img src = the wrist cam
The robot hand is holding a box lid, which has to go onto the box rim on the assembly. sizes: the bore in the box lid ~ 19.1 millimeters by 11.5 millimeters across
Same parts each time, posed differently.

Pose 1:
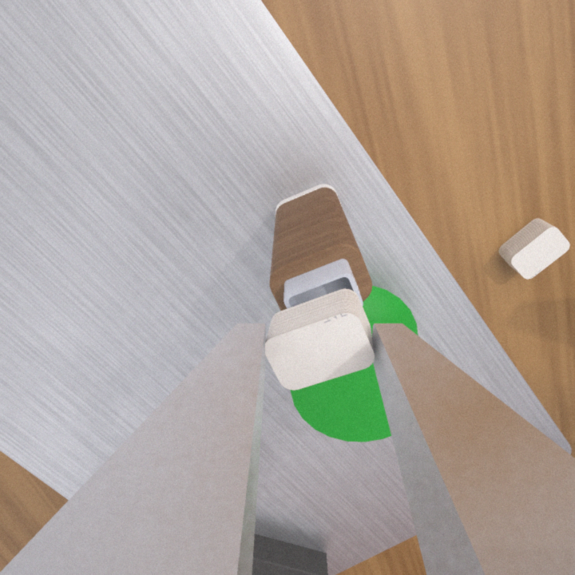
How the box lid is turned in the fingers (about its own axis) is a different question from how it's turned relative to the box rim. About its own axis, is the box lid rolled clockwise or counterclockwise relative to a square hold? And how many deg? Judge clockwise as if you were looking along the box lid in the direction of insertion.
24° counterclockwise
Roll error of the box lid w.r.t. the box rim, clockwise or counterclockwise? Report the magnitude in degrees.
1° counterclockwise
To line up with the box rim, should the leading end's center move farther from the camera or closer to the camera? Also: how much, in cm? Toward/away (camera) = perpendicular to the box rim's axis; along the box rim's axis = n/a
0.09 cm closer
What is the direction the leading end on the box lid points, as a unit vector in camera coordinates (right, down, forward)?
[0.10, -0.39, 0.91]
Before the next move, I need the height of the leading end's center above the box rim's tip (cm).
0.95

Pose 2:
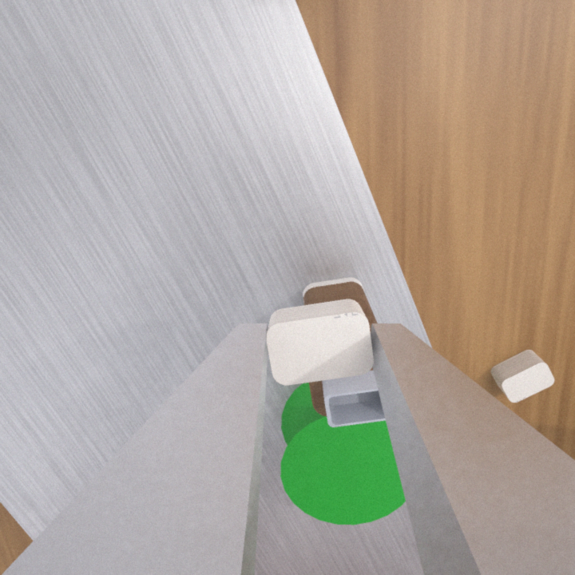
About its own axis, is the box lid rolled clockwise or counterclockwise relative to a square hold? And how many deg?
9° counterclockwise
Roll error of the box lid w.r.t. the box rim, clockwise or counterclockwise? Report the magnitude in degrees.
0°
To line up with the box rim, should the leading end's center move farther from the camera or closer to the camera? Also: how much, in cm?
3.02 cm farther
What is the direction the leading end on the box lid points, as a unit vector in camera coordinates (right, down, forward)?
[0.03, -0.19, 0.98]
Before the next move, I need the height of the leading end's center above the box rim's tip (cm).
1.13

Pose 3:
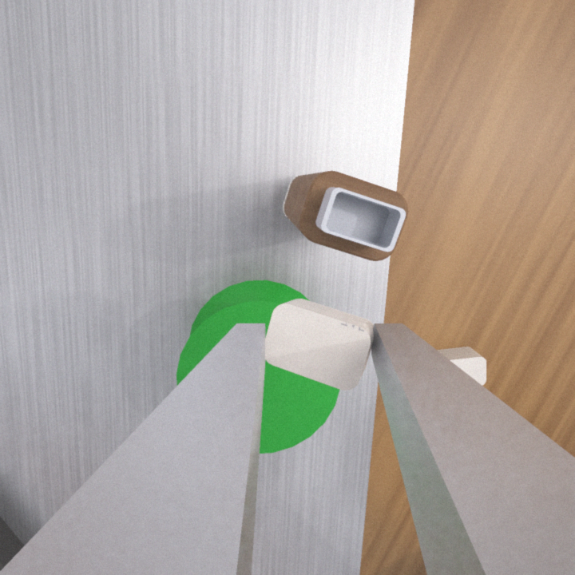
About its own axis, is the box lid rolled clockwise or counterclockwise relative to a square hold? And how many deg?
16° clockwise
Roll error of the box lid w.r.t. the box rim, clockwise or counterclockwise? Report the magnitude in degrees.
3° counterclockwise
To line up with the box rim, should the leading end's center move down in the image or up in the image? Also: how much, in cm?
2.62 cm up
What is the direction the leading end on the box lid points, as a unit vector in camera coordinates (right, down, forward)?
[0.27, -0.06, 0.96]
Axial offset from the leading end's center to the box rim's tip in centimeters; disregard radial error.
Hard to tell when looking along the axis: about 0.10 to 1.30 cm. A side view would settle it.

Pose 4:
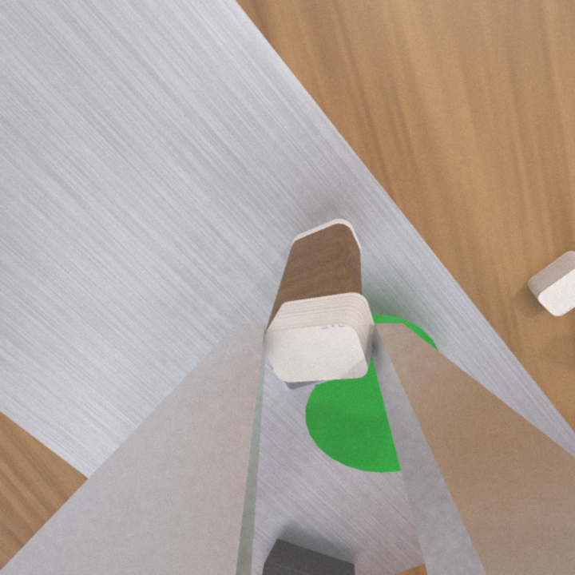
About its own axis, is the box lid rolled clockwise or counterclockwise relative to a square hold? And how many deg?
20° counterclockwise
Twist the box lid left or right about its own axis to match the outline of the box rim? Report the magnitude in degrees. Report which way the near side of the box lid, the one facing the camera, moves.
7° left
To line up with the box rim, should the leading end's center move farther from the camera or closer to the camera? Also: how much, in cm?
1.66 cm farther
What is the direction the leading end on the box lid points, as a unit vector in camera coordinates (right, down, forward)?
[0.30, -0.50, 0.81]
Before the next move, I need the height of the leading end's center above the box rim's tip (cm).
0.34

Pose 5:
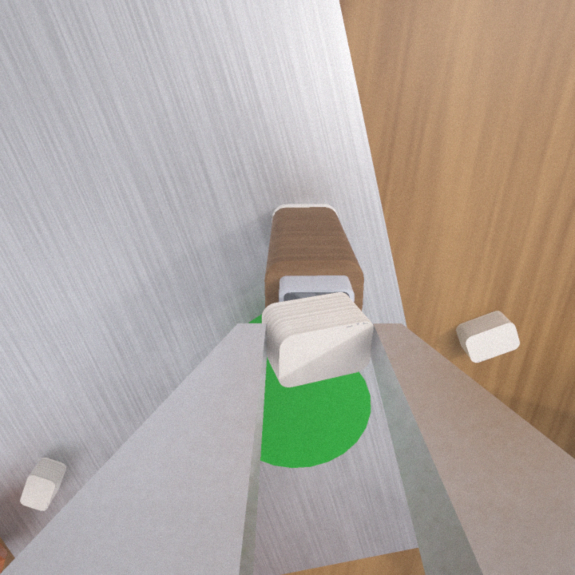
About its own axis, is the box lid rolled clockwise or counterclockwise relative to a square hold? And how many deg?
2° clockwise
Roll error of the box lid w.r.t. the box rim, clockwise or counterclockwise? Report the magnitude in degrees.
1° clockwise
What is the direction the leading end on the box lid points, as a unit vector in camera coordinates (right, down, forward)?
[-0.33, -0.49, 0.81]
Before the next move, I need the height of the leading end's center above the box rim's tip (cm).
0.67

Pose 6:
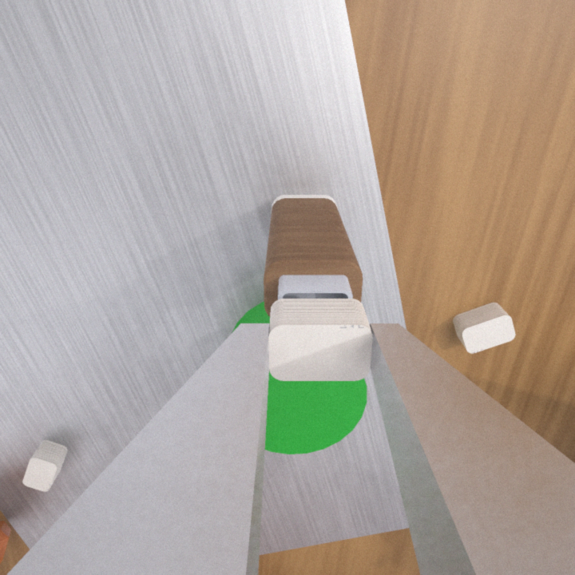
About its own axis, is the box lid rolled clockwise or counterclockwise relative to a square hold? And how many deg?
0°
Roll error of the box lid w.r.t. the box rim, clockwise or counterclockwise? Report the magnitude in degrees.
0°
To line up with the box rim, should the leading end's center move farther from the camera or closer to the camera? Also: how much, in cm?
0.00 cm
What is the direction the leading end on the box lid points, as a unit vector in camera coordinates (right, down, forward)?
[0.00, -0.42, 0.91]
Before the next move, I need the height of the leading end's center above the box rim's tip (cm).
0.71

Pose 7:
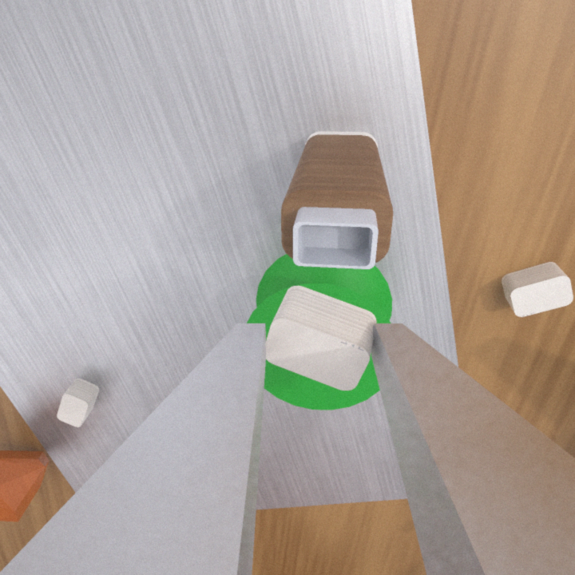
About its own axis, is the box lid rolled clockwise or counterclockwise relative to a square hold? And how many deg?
14° clockwise
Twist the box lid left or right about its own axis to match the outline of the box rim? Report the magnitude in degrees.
15° left
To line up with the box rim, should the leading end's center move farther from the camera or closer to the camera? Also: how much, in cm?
1.70 cm closer
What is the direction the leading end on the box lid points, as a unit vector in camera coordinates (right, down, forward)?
[0.27, -0.55, 0.79]
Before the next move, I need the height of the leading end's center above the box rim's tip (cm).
0.33

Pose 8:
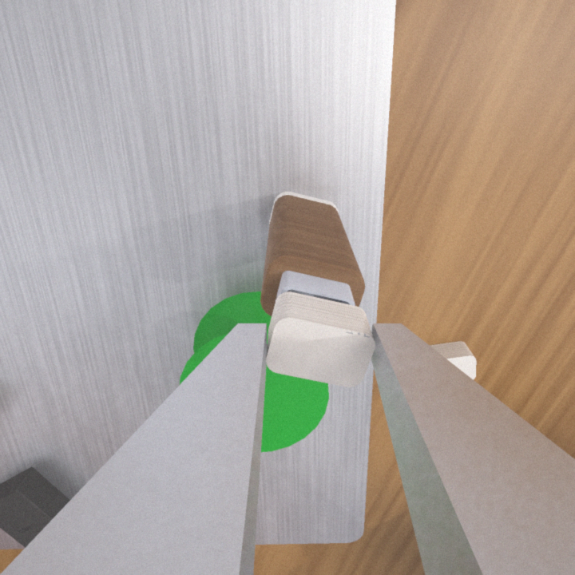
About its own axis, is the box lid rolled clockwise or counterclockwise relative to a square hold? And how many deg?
14° clockwise
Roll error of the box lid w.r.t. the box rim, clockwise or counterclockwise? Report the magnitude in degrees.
0°
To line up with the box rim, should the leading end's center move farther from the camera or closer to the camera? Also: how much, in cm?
0.03 cm closer
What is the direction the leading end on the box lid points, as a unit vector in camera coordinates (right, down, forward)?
[0.00, -0.42, 0.91]
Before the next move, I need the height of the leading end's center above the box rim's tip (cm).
0.54
